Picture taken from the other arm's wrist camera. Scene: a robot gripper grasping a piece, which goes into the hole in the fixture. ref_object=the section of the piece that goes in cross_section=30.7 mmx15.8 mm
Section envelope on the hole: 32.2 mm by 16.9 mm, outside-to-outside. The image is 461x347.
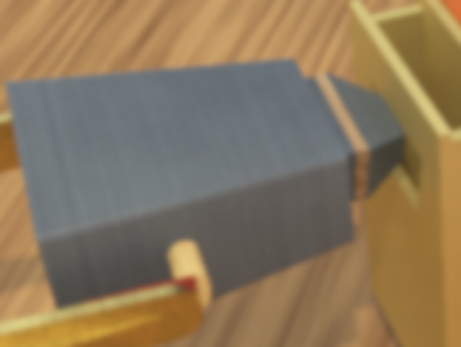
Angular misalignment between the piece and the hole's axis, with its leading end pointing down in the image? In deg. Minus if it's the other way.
1
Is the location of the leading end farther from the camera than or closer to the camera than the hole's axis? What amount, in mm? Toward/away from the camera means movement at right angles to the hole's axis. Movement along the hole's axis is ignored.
Can't tell exactly from this view: probably between 9 mm closer and 2 mm farther. A closer look or another angle would help.
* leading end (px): (394,130)
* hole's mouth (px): (397,151)
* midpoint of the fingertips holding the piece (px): (163,200)
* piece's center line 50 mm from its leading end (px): (165,184)
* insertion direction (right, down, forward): [0.95, -0.25, 0.17]
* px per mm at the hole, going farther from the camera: 1.1
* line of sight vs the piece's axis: 76°
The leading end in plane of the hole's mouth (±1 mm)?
yes
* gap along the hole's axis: 0 mm
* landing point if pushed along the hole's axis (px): (395,129)
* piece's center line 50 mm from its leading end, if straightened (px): (166,186)
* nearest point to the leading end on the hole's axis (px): (396,151)
